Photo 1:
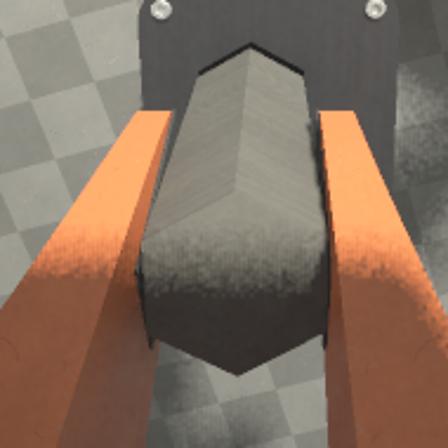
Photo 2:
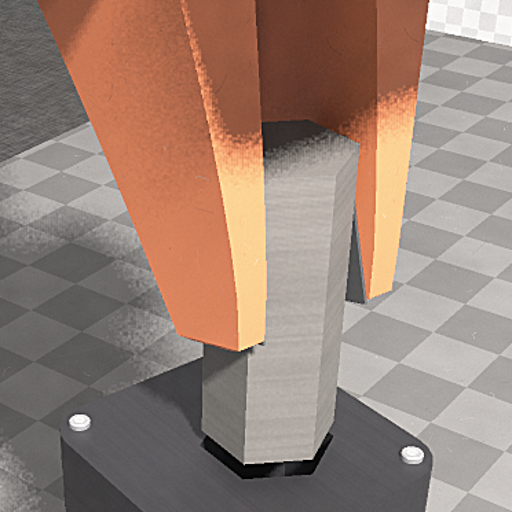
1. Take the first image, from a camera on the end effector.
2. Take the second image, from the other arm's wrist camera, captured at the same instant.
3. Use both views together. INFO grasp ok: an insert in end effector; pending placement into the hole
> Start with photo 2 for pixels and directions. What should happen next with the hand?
It's lined up and straight, so guide it straight in.
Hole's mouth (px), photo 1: (251, 99)
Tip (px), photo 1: (250, 105)
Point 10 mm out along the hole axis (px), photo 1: (249, 118)
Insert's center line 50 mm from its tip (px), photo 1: (239, 244)
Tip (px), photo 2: (267, 425)
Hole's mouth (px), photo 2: (267, 440)
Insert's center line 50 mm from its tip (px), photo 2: (280, 196)
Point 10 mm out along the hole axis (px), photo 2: (269, 399)
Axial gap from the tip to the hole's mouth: 3.7 mm
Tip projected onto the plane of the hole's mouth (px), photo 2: (267, 440)
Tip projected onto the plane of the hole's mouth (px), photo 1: (251, 99)
